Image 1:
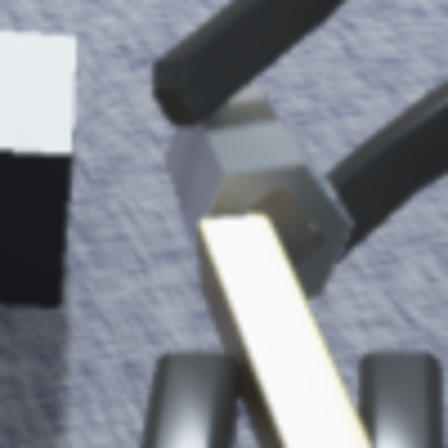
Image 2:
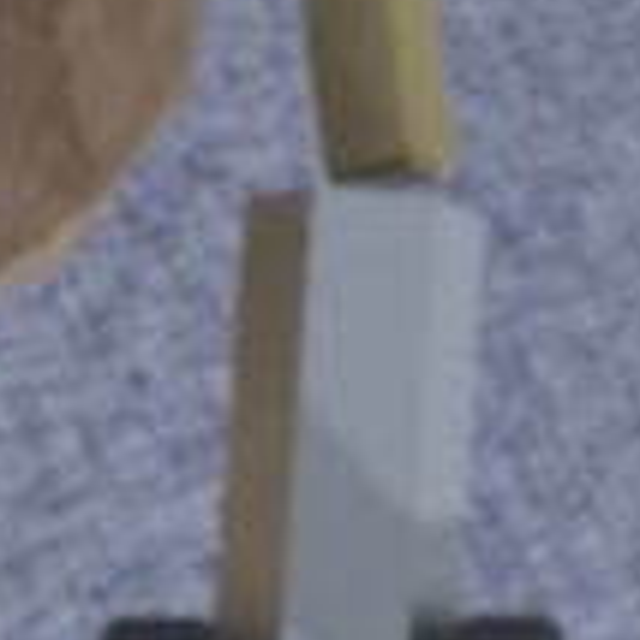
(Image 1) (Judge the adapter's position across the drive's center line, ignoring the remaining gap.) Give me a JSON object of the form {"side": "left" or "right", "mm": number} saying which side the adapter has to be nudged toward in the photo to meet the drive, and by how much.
{"side": "left", "mm": 3.7}
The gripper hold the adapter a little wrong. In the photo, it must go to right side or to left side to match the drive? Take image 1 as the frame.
Left side
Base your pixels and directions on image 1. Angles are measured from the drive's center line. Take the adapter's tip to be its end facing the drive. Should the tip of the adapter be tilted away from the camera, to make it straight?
Yes
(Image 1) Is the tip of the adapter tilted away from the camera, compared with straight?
No
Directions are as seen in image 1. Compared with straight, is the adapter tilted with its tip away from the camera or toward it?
It's tilted with its tip toward the camera.
